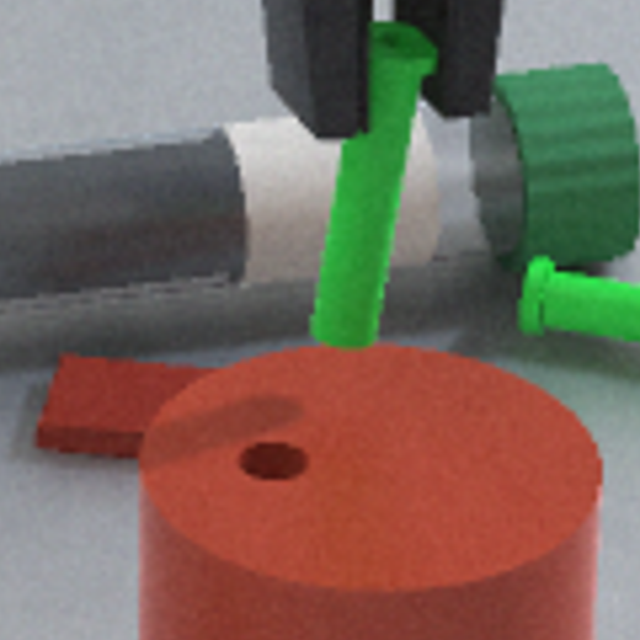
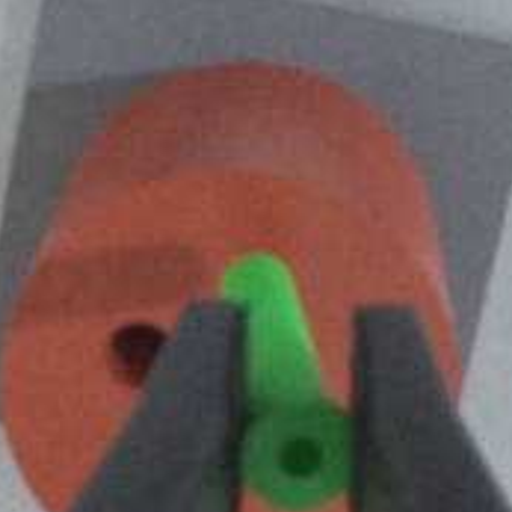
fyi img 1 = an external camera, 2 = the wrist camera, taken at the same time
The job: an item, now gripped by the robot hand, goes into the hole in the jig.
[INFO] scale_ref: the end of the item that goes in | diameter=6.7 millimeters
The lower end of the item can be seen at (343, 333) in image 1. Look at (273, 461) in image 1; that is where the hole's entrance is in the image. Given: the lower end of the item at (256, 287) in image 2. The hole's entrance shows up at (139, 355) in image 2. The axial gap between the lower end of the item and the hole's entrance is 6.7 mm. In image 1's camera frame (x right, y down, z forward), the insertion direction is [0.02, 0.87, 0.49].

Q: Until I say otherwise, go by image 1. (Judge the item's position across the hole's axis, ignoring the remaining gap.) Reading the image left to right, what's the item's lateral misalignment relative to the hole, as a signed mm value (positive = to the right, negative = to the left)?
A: +6.7 mm
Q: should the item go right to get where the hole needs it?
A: no
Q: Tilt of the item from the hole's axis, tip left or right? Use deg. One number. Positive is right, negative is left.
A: -7
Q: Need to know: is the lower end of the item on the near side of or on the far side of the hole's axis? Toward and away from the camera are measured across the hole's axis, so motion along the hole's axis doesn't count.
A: far side
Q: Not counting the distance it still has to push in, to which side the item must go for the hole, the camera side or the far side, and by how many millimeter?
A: To the camera side, 14.1 mm.
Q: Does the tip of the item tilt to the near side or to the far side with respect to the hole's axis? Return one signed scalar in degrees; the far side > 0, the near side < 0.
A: -3
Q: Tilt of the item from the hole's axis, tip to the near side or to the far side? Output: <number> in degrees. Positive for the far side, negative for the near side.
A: -3
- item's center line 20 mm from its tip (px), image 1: (373, 159)
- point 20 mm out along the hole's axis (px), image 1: (276, 289)
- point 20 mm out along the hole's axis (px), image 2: (115, 453)
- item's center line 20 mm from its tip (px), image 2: (280, 380)
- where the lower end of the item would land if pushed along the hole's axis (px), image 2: (258, 261)
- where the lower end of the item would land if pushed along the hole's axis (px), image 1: (341, 390)
